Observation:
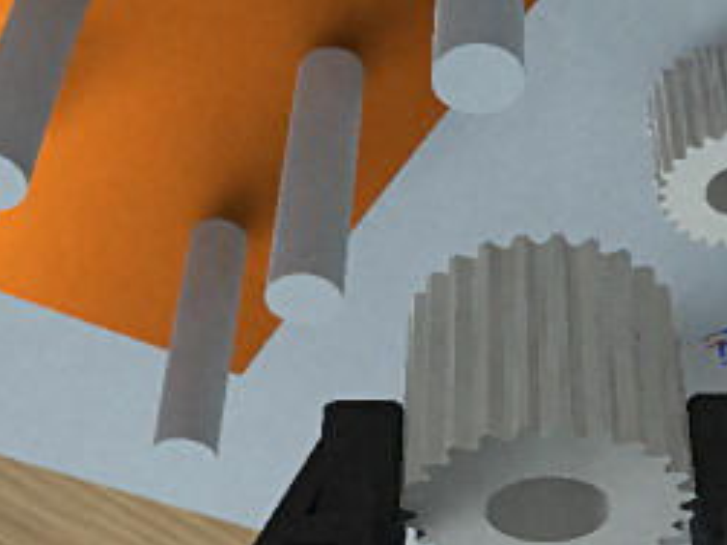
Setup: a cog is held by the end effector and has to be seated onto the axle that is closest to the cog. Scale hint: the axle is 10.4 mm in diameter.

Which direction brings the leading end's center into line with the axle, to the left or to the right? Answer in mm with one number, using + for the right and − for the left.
-6.3

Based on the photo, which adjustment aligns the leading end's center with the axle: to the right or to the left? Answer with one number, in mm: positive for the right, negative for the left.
-6.3

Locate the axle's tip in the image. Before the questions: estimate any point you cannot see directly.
(478, 79)

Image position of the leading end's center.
(542, 324)

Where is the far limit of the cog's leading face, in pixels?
(541, 395)

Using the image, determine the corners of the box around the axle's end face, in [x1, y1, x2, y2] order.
[431, 43, 525, 114]

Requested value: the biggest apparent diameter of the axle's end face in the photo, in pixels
93 px

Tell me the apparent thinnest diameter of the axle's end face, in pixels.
70 px

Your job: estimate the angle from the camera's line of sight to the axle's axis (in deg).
41°

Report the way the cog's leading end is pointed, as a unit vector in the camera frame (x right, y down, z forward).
[-0.03, -0.80, 0.60]

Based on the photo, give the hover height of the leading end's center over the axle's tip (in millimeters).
35.0 mm

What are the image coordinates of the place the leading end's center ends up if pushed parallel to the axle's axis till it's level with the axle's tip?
(534, 80)

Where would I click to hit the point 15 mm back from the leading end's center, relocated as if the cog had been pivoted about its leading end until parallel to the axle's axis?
(546, 458)
